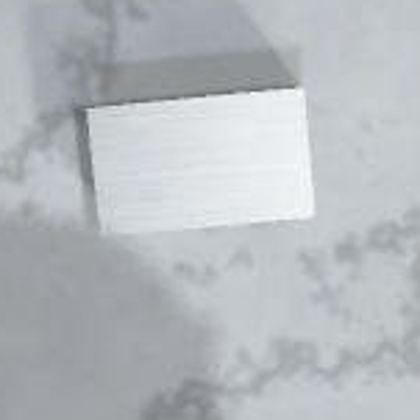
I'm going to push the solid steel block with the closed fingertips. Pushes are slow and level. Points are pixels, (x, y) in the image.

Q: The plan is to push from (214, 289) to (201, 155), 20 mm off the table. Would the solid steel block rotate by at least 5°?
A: No
